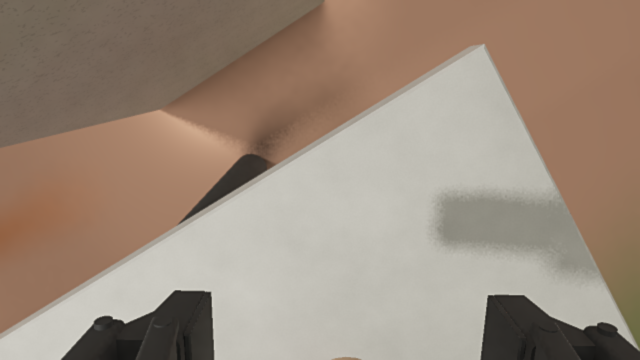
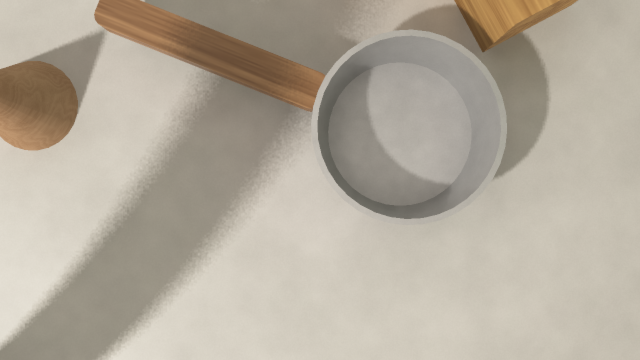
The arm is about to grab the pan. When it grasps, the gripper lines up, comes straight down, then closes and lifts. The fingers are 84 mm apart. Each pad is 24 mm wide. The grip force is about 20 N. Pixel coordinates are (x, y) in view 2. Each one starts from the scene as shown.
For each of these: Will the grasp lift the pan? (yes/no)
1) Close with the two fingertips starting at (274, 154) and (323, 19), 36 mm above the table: yes
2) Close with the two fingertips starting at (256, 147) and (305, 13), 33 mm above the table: yes
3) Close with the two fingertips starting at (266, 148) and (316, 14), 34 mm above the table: yes
